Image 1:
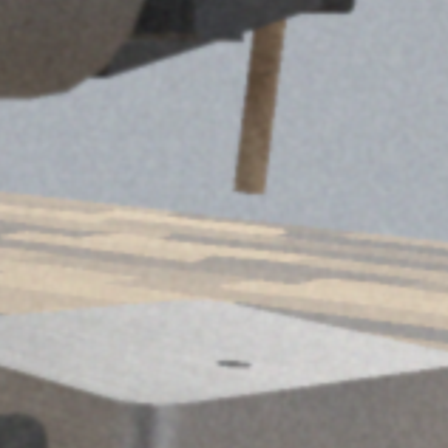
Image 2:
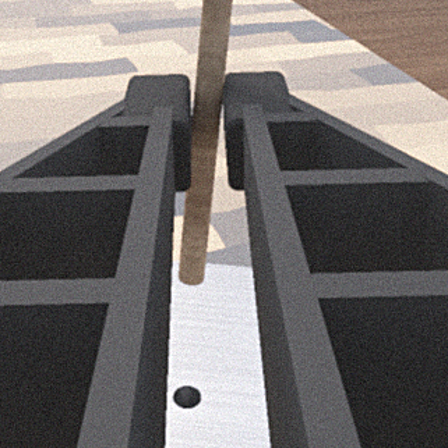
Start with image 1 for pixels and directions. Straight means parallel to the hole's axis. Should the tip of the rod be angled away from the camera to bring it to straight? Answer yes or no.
no
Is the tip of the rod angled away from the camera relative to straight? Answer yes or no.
yes
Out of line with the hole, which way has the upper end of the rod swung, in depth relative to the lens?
Toward the lens
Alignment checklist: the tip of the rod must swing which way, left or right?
right
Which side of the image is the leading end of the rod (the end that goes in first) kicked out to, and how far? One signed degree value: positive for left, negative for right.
3°
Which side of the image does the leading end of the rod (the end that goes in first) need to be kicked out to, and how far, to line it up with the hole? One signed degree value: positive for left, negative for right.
-3°
